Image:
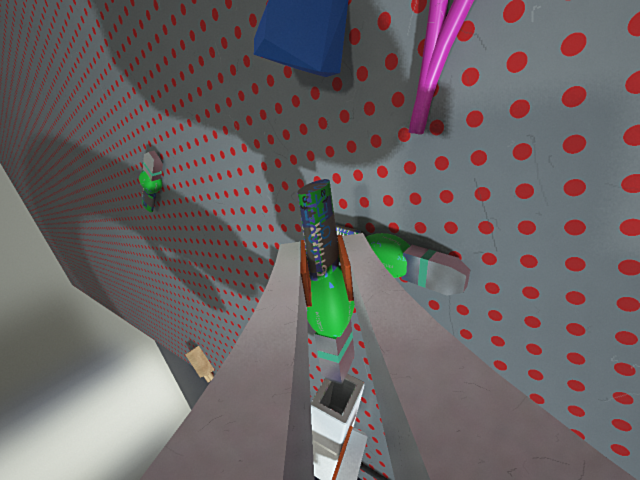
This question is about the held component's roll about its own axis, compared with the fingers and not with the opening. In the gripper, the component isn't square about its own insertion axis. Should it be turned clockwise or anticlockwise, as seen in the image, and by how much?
anticlockwise, 29.8°
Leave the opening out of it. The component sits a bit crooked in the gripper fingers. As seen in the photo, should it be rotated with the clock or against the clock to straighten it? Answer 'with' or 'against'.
against
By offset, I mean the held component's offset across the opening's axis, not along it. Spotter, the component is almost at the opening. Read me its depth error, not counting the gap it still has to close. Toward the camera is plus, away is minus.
+2 mm
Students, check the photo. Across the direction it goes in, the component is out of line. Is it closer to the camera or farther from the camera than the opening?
Closer
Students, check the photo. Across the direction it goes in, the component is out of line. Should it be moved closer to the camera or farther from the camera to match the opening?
Farther
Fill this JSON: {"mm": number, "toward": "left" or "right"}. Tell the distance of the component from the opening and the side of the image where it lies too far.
{"mm": 1, "toward": "left"}
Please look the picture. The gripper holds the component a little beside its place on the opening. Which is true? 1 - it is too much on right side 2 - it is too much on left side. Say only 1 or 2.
2
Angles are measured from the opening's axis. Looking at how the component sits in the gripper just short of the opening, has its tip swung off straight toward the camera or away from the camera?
Its tip has swung 4.0° toward the camera.
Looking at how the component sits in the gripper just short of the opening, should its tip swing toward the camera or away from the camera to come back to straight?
Its tip should swing 4.0° away from the camera.
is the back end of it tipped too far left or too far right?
left
